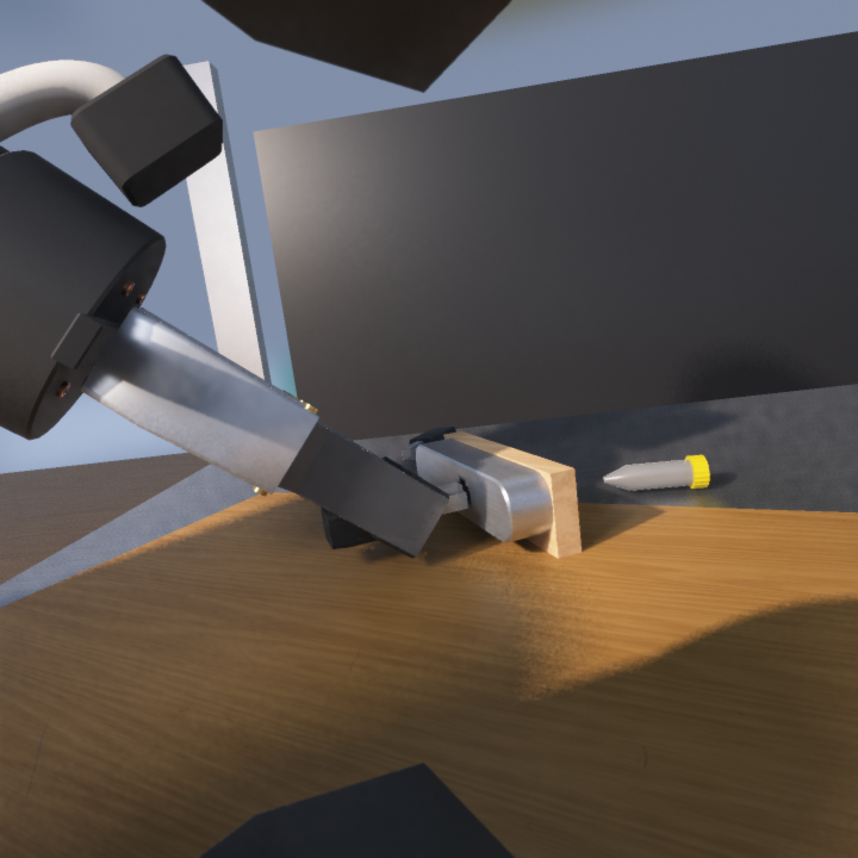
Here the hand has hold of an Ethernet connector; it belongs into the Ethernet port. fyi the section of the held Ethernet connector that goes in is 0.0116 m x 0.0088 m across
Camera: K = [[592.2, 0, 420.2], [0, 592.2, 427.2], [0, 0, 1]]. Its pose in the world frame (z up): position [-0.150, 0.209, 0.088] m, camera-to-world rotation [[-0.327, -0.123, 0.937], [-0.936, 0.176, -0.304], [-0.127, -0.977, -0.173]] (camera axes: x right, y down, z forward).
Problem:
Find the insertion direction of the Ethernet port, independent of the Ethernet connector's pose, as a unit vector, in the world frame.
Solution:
[0.00, -1.00, 0.00]
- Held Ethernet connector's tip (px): (461, 496)
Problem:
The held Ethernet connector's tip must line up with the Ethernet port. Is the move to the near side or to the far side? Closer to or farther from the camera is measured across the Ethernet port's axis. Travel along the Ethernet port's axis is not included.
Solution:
Far side
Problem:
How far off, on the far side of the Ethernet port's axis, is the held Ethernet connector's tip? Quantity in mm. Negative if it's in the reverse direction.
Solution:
-2.8
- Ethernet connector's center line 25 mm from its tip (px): (402, 510)
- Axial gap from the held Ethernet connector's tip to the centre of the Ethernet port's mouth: 2.2 mm
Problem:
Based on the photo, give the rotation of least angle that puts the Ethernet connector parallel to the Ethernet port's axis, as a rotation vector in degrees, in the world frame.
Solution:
[0, 0, 0]
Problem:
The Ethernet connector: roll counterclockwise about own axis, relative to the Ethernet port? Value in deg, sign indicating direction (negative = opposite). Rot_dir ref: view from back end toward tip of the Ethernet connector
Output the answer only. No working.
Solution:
0
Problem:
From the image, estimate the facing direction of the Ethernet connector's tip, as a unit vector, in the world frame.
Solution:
[0.00, -1.00, 0.00]
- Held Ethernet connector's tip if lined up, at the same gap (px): (458, 493)
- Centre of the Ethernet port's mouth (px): (463, 492)
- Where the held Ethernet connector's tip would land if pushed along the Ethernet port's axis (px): (466, 495)
